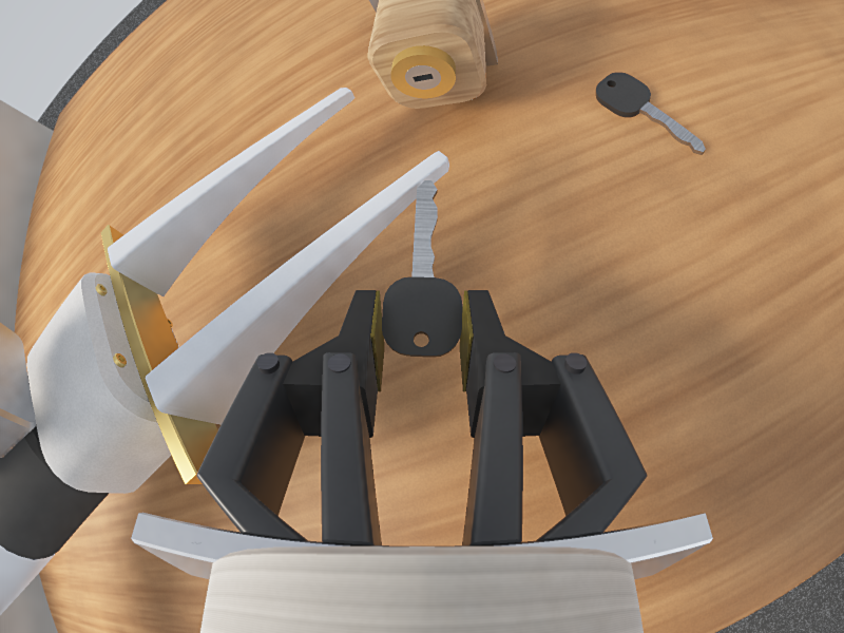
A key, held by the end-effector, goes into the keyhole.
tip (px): (428, 182)
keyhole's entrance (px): (423, 77)
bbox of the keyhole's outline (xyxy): [412, 73, 433, 82]
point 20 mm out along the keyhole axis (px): (419, 120)

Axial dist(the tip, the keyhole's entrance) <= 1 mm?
no
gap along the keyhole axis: 43.6 mm
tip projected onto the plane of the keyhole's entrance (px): (434, 77)

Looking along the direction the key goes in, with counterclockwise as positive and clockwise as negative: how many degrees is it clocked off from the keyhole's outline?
-18°

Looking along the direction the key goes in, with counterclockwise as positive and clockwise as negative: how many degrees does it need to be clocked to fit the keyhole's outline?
18°

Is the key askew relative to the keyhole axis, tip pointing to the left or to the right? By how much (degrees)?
left, 1 deg
